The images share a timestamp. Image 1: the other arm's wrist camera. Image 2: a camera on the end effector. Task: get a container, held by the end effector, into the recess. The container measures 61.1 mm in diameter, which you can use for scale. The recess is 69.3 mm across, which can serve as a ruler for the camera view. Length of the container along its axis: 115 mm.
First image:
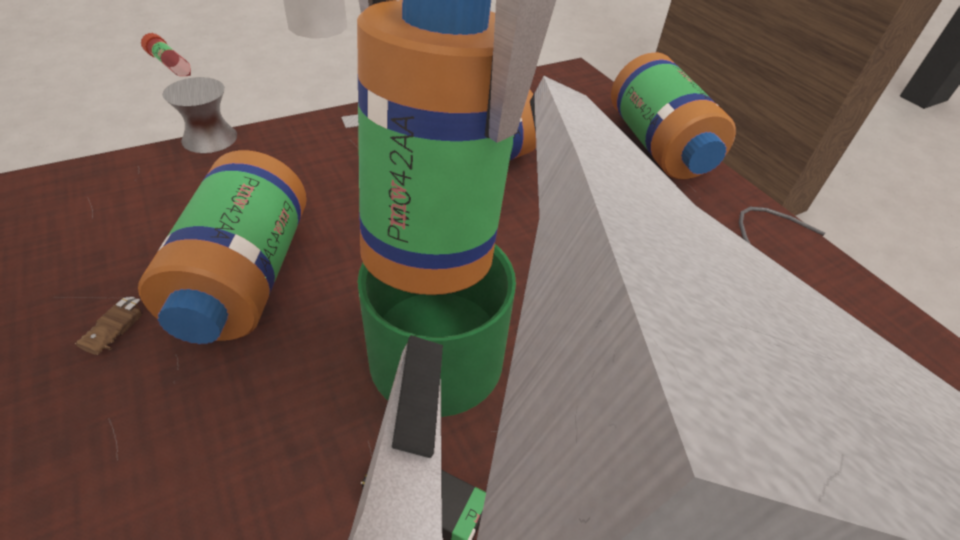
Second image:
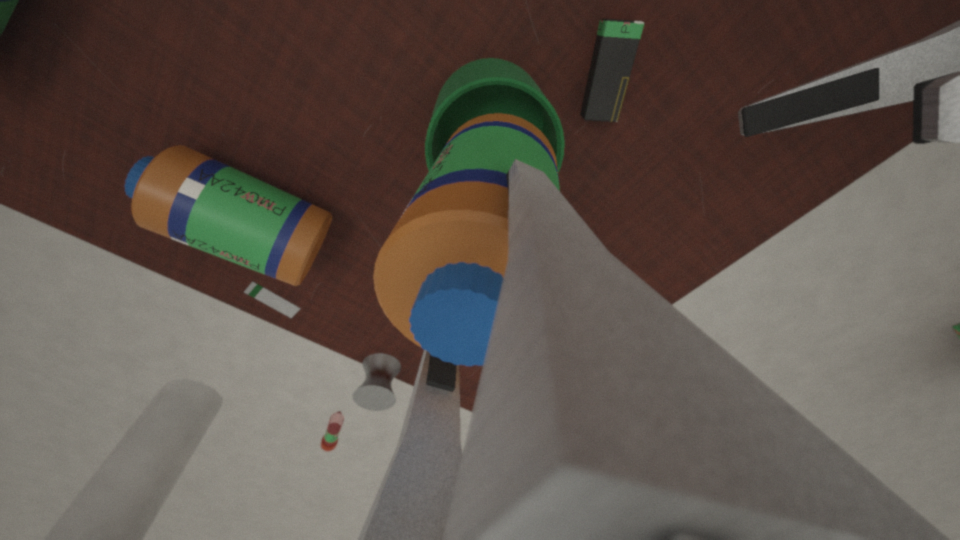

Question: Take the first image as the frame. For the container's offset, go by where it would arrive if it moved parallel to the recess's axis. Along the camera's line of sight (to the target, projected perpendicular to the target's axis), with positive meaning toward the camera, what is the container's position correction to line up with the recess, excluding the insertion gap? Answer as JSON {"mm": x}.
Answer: {"mm": 1.1}
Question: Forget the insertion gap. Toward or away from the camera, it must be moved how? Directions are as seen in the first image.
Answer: Toward the camera
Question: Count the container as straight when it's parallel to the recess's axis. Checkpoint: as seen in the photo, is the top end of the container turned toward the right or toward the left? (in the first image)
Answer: right
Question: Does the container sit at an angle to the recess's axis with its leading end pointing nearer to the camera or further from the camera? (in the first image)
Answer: Nearer
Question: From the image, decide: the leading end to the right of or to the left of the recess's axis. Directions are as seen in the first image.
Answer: Left
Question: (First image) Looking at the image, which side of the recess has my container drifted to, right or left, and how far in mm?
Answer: Left, 5.1 mm
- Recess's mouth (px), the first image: (437, 277)
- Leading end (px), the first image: (427, 254)
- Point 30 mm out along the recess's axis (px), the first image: (438, 231)
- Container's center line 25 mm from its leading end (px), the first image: (430, 209)
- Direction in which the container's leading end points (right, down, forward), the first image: [-0.12, 0.78, 0.62]
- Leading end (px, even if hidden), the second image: (498, 173)
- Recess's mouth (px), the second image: (494, 154)
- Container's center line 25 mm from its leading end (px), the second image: (493, 193)
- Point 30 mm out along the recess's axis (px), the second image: (498, 176)
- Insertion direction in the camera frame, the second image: [-0.02, -0.60, 0.80]
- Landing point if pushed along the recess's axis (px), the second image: (496, 163)
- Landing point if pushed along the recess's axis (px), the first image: (427, 275)
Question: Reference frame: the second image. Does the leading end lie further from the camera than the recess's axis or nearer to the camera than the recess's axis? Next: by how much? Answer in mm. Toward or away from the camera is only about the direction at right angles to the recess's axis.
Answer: 5.2 mm further
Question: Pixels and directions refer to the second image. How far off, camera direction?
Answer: 5.2 mm too far from the camera.
